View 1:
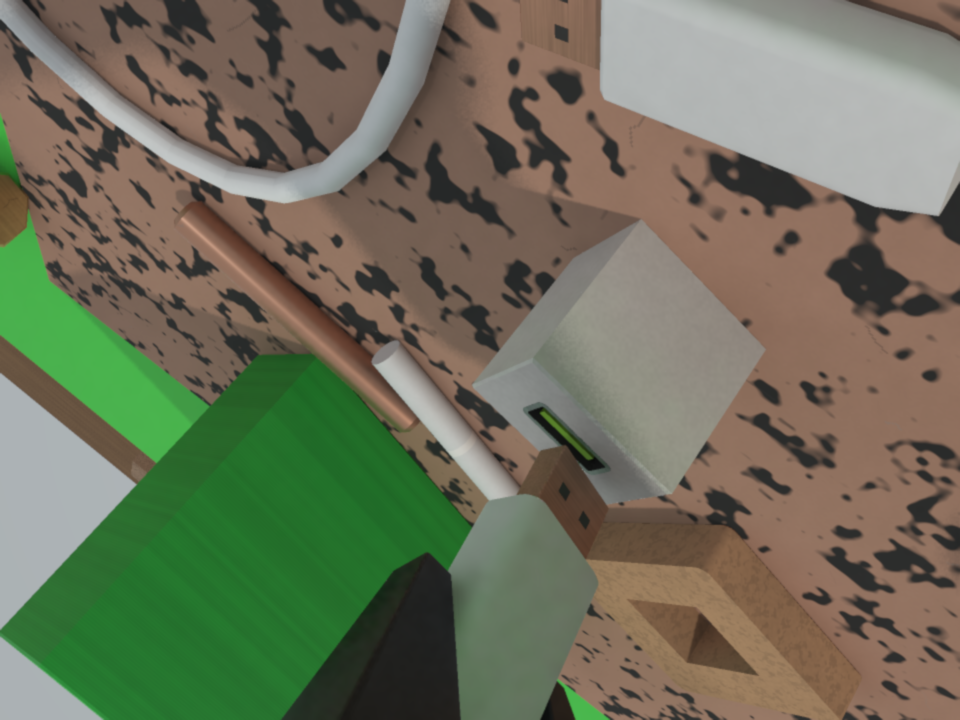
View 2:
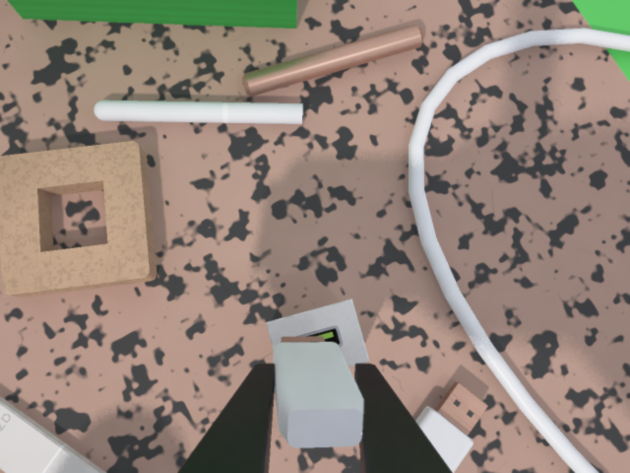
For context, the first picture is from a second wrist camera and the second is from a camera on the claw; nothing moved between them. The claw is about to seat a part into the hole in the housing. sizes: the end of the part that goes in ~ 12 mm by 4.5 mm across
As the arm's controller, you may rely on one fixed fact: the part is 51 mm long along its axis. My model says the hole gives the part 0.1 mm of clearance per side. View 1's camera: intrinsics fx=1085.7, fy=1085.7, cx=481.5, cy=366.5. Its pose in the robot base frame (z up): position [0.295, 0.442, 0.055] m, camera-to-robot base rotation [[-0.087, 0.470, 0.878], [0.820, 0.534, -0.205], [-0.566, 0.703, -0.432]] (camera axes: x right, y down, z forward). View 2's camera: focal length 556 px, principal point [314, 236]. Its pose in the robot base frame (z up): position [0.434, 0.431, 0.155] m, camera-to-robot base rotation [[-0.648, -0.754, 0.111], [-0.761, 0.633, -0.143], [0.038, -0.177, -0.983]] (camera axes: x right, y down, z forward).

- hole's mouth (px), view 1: [566, 439]
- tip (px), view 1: [575, 478]
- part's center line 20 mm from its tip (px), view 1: [520, 589]
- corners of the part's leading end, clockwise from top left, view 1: [539, 449], [566, 443], [610, 508], [583, 512]
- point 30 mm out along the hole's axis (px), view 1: [437, 616]
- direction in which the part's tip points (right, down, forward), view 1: [0.40, -0.61, 0.69]
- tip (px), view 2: [302, 344]
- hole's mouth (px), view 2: [317, 341]
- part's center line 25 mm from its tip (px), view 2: [311, 377]
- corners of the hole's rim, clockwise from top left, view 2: [295, 339], [335, 327], [340, 344], [299, 355]
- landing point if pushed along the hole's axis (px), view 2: [301, 343]
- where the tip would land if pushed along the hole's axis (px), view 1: [587, 462]

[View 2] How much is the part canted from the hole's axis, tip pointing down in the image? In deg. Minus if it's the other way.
-17.7

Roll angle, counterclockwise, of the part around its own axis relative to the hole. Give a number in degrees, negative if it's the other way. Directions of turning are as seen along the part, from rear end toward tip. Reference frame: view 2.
-15.5

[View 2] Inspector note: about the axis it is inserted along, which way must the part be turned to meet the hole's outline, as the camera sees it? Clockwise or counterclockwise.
counterclockwise

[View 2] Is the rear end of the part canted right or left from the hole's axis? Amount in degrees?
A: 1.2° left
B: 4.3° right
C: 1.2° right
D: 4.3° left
B

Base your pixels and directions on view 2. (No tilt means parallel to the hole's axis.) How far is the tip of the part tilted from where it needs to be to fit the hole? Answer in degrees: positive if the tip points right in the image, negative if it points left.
-4.3°

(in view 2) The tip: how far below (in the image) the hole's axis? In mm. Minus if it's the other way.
0.6

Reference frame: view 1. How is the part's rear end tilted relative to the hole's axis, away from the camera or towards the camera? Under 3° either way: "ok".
towards

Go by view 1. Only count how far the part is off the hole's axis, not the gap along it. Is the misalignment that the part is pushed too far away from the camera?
Yes
